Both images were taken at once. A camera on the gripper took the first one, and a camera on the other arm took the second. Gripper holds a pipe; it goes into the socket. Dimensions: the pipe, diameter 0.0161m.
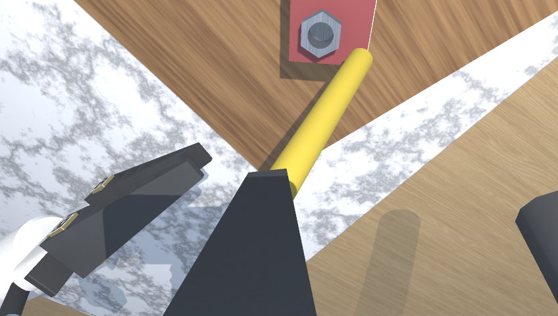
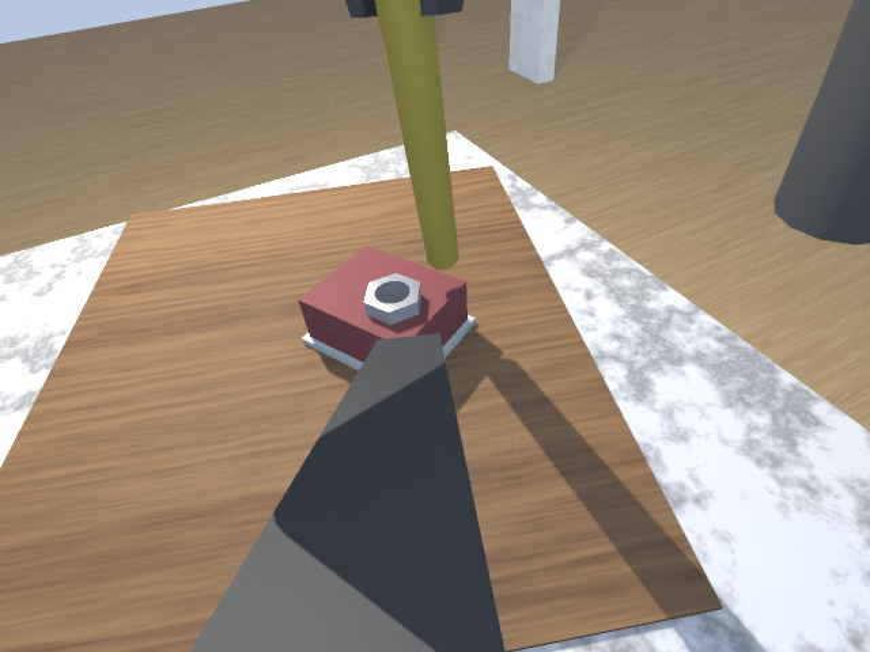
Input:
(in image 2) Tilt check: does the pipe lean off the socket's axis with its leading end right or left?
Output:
Right
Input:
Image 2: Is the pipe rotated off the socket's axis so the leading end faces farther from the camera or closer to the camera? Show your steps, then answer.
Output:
If it were straight, the pipe would be seen about 54° from end-on
It's seen about 35° from end-on
Its tail end leans 54 - 35 = 19° closer to the camera, so its leading end points farther from the camera
Answer: Farther
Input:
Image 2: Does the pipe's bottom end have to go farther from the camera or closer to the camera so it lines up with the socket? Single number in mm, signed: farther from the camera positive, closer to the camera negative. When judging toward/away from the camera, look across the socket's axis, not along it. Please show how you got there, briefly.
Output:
Image 2: leading end at x=442, y=256, socket at x=392, y=292
Image 1: leading end at x=360, y=59, socket at x=320, y=35
Let g be the gap along the axis, d the offset away from image 2's camera, and s the offset to the right in image 2
s ≈ 26.4 mm
In image 2 it looks 13.7 mm out along the axis: 0.78 g + 0.63 d - 0.04 s = 13.7
In image 1 it looks 8.9 mm out along the axis: 0.29 g - 0.71 d + 0.64 s = 8.9
Solving: g = 7.4 mm, d = 14.3 mm
Answer: -14.3
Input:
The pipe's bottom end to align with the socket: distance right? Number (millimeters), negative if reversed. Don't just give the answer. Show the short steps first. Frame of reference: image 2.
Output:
Leading end at x=442, y=256, socket at x=392, y=292
Gap along the axis ≈ 7.3 mm
Pushed straight in, it lands at x=443, y=268
Its miss has a component of 53.4 px right
Scale that way ≈ 2.02 px/mm
Offset = 53.4 / 2.02 = 26.4 mm
Answer: -26.4
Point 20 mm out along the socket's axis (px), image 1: x=318, y=45
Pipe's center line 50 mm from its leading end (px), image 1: x=334, y=101
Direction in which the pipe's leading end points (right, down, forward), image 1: [0.44, -0.67, 0.60]
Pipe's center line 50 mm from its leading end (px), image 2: x=432, y=186
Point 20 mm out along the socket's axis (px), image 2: x=386, y=258
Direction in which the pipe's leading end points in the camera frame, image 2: [0.10, 0.45, 0.89]
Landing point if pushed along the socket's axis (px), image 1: x=360, y=55
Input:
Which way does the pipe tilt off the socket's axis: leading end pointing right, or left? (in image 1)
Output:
Right
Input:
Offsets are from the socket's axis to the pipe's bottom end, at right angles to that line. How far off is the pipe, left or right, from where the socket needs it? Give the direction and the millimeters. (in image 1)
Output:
27.3 mm right
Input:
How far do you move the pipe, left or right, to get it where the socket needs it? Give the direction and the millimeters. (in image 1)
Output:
27.3 mm left
